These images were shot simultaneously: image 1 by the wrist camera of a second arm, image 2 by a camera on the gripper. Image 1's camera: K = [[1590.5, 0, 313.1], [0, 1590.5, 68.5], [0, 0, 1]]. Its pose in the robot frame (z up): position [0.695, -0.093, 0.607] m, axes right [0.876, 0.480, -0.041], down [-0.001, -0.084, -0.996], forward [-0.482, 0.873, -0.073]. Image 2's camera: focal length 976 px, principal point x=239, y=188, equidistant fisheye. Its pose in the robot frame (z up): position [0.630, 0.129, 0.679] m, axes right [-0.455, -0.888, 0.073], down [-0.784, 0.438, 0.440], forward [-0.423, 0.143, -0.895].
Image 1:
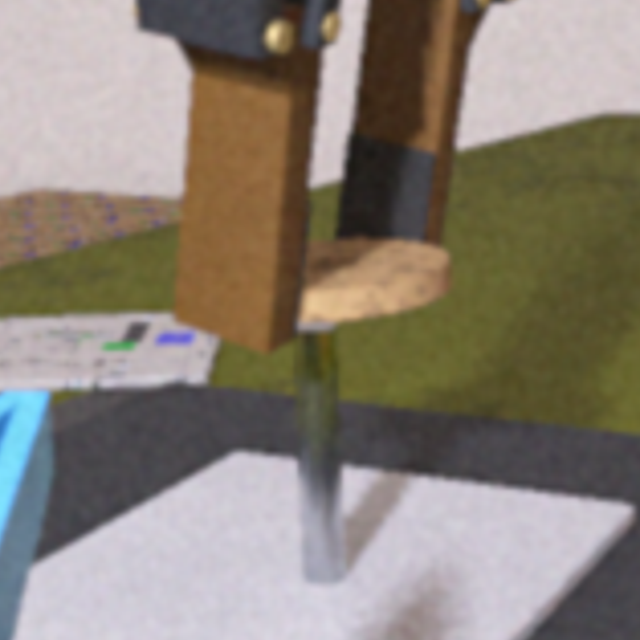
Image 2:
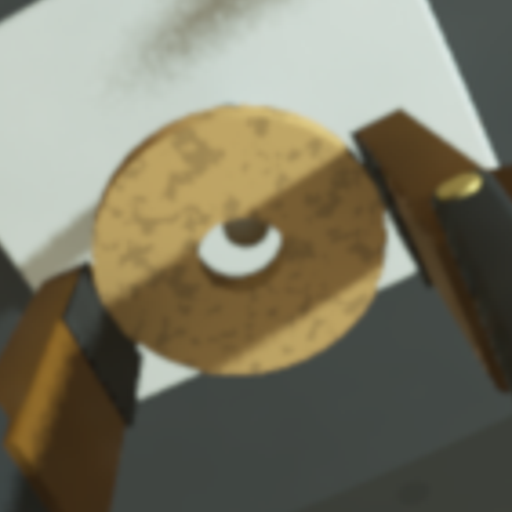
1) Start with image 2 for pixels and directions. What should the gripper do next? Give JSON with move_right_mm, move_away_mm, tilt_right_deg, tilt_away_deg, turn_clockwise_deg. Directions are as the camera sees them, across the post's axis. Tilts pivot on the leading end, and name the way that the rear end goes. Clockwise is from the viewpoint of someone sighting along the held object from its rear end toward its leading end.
{"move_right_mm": 1.5, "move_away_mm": 1.6, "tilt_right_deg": -1, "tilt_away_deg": -1, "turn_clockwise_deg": 0}
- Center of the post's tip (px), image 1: x=314, y=325
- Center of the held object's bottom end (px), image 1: x=324, y=292
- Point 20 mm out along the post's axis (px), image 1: x=309, y=216
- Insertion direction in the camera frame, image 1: [0.04, 1.00, 0.07]
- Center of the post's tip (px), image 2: x=246, y=227
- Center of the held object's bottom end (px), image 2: x=238, y=238
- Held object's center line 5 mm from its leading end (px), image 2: x=241, y=254
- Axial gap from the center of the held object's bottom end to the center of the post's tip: 6.0 mm
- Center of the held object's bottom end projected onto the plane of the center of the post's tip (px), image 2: x=235, y=220
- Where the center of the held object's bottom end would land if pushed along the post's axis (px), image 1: x=325, y=325
